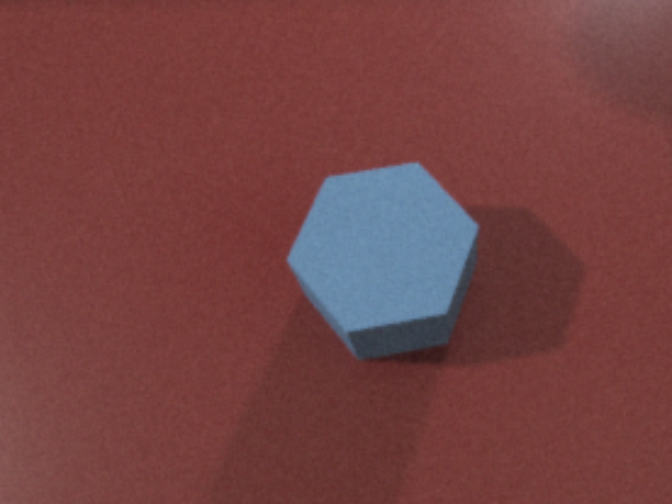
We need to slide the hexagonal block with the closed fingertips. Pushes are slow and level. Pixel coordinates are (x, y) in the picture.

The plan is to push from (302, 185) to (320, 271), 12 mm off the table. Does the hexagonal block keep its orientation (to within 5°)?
No.
